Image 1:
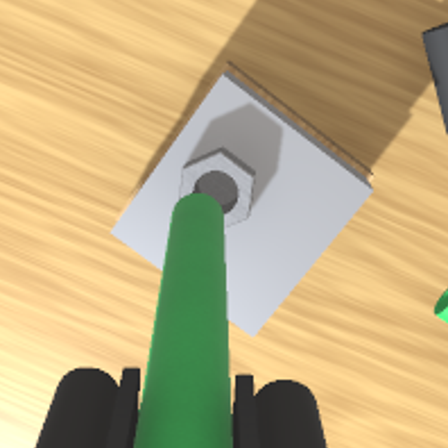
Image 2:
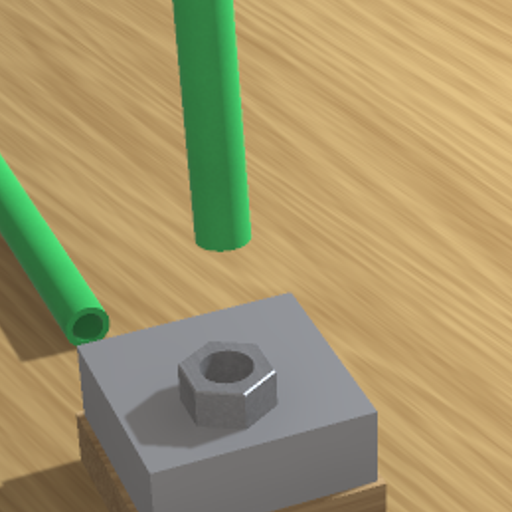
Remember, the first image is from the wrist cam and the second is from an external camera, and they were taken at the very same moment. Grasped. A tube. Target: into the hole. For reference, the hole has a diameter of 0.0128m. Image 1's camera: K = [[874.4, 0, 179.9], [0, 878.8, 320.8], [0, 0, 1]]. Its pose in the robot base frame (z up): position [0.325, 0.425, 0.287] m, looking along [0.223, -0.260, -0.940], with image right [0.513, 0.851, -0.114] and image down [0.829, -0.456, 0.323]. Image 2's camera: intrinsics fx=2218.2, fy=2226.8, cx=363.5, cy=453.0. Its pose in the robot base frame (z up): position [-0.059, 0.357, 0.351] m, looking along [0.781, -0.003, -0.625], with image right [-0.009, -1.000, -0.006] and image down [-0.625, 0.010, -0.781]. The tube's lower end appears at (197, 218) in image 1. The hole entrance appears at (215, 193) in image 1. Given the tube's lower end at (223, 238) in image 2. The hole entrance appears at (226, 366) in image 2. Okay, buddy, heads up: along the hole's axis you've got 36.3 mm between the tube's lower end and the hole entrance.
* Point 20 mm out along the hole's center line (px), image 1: (209, 208)
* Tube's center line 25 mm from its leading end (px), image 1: (195, 251)
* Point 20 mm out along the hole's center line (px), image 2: (222, 295)
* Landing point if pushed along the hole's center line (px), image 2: (230, 370)
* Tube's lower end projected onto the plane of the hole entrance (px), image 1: (210, 190)

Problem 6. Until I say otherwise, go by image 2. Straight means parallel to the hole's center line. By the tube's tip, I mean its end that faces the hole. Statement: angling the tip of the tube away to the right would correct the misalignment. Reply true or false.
false

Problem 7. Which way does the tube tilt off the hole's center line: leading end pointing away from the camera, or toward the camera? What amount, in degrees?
Toward, 5°

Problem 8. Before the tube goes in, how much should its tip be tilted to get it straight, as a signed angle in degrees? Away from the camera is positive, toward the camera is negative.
+5°

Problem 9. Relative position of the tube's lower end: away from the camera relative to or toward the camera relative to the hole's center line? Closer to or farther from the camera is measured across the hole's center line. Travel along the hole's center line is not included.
Toward

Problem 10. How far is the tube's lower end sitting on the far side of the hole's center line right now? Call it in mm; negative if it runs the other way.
-1.5

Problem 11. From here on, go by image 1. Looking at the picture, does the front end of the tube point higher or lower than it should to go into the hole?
higher
